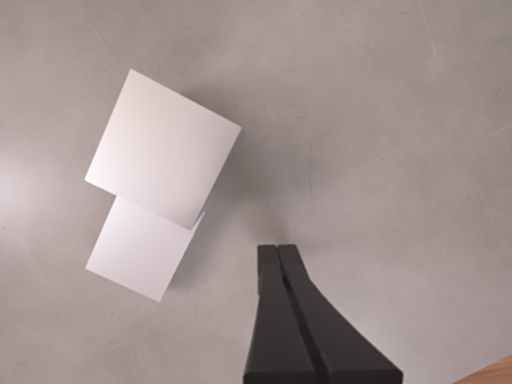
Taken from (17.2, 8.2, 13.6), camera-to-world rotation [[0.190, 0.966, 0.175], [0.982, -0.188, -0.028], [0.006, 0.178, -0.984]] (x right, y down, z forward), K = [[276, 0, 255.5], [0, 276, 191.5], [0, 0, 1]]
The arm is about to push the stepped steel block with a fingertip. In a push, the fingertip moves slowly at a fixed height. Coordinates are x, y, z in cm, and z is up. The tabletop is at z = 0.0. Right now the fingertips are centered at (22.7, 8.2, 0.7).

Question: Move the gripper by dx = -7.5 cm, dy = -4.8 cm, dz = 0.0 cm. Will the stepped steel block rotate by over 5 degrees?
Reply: Yes

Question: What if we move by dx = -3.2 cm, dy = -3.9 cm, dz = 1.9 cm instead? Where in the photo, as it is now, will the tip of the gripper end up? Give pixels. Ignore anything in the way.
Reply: (172, 214)
